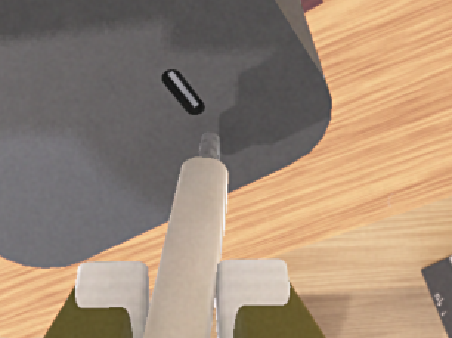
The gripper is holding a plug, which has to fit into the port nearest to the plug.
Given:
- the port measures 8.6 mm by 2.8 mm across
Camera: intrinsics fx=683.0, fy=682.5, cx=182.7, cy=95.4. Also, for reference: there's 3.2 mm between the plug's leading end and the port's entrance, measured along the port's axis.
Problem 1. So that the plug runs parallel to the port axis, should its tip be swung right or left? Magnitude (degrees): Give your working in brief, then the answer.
Tip at (210, 155)
20 mm back along its center line: (191, 259)
If it were straight, that would be at (218, 267)
The difference has a component of 25.9 px left
At about 8.65 px/mm, that's 25.9 / 8.65 = 3.0 mm
Its tail end leans asin(3.0 / 20) = 9° that way, so its tip points right
Answer: Left, 9°
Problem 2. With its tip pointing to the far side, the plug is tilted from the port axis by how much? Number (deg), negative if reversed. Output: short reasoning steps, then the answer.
Tip at (210, 155)
20 mm back along its center line: (191, 259)
If it were straight, that would be at (218, 267)
The difference has a component of 6.7 px to the near side
At about 5.8 px/mm, that's 6.7 / 5.8 = 1.2 mm
Its tail end leans asin(1.2 / 20) = 3° that way, so its tip points to the far side
Answer: 3
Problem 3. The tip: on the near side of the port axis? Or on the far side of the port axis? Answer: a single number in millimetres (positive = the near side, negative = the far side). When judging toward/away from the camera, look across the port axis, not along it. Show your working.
Tip at (210, 155), port at (183, 92)
Gap along the axis ≈ 3.2 mm
Pushed straight in, it lands at (209, 140)
Its miss has a component of 48.8 px to the far side
Scale that way ≈ 5.68 px/mm
Offset = 48.8 / 5.68 = 8.6 mm
Answer: -8.6
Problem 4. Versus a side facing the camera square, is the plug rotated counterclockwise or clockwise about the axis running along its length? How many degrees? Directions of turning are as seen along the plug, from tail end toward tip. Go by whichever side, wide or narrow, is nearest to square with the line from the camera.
Counterclockwise, 7°
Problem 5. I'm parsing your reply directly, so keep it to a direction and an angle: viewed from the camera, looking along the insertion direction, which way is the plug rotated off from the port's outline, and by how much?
clockwise 32°
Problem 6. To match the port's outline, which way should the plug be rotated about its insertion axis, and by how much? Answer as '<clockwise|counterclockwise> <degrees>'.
counterclockwise 32
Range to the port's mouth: 9.3 cm
